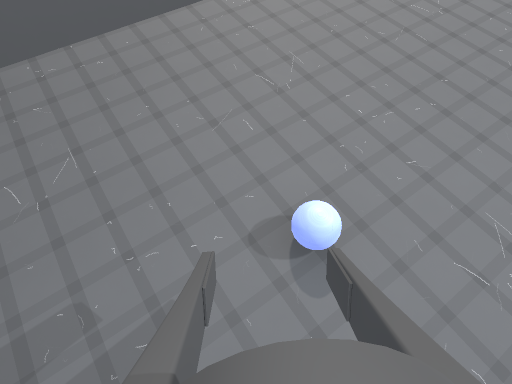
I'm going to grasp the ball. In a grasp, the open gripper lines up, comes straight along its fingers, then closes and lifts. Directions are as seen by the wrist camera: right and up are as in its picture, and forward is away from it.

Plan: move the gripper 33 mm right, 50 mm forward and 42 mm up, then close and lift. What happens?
The fingers miss it, and close on air.

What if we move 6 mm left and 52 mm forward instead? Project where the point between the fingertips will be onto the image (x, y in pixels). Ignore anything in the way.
[258, 245]
